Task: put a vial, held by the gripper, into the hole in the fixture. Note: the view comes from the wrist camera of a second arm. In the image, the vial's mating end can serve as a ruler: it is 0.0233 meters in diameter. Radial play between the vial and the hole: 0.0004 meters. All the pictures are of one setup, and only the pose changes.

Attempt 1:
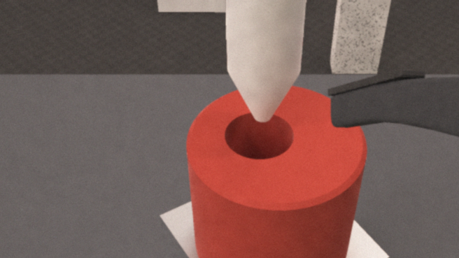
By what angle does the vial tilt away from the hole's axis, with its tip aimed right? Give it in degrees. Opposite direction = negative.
0
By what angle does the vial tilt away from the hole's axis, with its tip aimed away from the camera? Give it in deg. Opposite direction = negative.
0
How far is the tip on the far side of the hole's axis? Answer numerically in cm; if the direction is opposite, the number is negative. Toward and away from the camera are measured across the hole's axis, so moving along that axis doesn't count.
0.22
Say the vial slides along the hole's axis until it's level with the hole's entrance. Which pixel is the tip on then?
(262, 130)

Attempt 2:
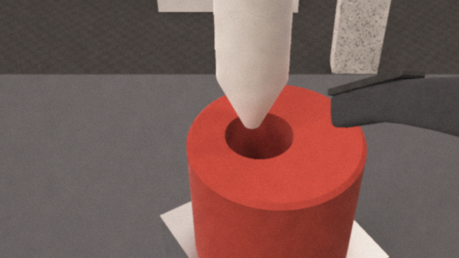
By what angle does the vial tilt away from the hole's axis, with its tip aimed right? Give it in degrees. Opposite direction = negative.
0
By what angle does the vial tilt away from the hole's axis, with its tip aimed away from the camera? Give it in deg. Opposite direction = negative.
0
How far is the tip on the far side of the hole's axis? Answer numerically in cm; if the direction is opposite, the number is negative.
0.31
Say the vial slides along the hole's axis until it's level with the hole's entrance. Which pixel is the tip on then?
(251, 128)

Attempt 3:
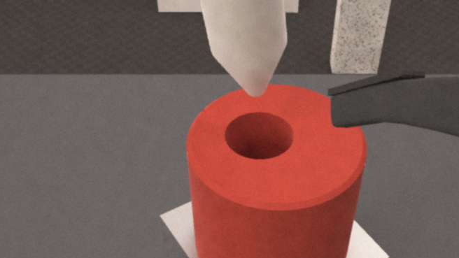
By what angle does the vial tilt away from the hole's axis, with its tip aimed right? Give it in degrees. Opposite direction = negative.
7
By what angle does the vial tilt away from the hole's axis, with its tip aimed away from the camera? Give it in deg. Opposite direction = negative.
7
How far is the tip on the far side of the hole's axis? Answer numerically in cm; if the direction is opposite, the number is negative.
0.15
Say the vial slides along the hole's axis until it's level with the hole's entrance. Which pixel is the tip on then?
(255, 131)

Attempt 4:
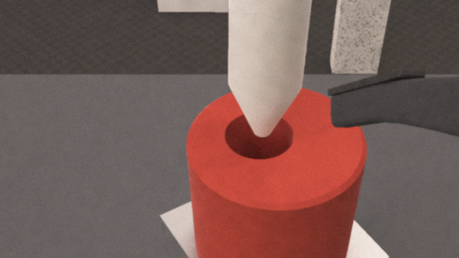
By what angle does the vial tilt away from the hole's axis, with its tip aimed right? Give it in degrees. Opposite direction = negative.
-1
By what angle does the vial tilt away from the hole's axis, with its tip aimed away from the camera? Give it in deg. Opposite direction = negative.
-1
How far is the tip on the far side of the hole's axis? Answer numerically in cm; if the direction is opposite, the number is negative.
-0.39
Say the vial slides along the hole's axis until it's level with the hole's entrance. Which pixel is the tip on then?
(261, 142)
